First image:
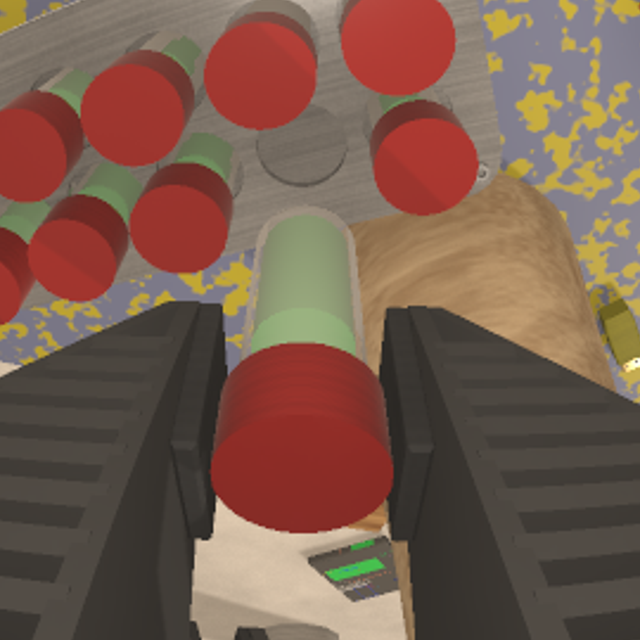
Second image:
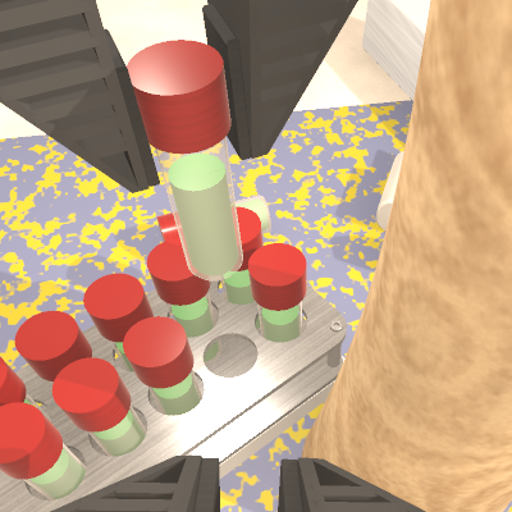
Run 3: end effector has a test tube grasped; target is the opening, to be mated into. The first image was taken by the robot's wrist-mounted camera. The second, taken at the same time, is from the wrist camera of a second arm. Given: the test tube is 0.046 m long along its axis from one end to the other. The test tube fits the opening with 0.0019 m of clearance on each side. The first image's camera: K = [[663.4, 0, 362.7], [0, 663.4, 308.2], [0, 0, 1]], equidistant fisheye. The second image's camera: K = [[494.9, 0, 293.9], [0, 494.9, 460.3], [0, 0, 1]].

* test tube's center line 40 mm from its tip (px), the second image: [181, 99]
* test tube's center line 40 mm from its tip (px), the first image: [302, 439]
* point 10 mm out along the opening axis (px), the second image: [226, 335]
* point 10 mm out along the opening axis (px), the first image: [300, 164]

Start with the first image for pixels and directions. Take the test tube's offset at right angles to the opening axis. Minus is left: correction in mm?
-1 mm

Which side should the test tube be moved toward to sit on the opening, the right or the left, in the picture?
left
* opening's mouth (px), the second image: [230, 354]
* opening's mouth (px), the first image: [301, 146]

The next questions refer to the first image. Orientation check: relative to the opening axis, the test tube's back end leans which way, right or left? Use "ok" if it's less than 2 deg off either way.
ok
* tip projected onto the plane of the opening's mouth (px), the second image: [235, 355]
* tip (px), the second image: [215, 262]
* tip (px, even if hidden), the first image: [305, 246]
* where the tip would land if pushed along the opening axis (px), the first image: [308, 150]
